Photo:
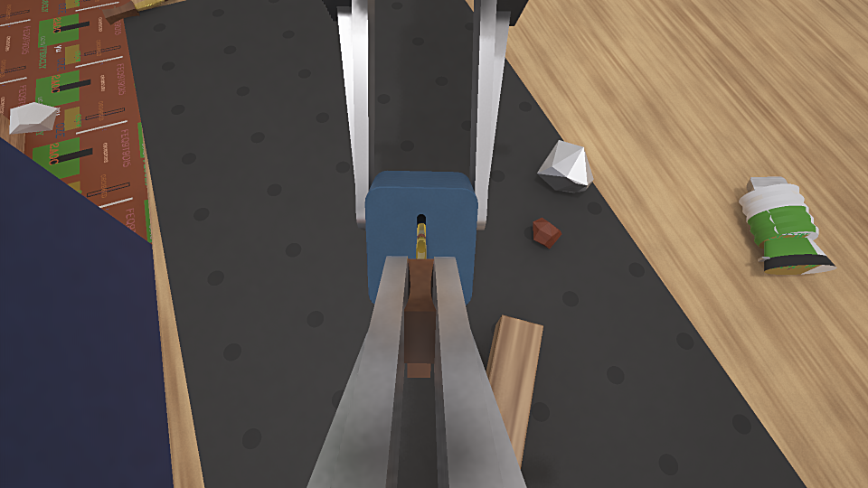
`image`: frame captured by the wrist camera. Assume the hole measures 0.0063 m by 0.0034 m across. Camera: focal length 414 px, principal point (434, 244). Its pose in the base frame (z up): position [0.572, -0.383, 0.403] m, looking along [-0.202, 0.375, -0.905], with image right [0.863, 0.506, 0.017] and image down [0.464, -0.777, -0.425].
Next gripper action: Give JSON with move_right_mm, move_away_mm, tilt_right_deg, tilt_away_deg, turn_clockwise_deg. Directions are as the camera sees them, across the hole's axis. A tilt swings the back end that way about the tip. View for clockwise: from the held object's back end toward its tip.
{"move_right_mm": -0.1, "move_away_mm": 0.0, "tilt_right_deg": 0, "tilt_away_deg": 0, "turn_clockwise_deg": 0}
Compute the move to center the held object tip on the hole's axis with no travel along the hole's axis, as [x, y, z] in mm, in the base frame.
[-0.1, -0.1, 0.0]
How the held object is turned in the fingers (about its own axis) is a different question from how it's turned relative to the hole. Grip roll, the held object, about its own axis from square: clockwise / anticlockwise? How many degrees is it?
0.0 degrees
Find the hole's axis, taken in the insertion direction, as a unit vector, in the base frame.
[-0.38, 0.63, -0.67]
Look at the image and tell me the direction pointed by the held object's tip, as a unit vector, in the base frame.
[-0.38, 0.63, -0.67]
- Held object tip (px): (421, 230)
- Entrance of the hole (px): (421, 222)
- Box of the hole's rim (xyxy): [416, 214, 425, 230]
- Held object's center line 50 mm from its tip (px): (420, 307)
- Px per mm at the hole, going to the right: 2.8
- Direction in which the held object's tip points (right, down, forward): [-0.02, -0.39, 0.92]
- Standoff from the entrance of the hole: 8.4 mm
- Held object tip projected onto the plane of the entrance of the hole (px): (421, 222)
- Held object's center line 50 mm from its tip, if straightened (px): (420, 307)
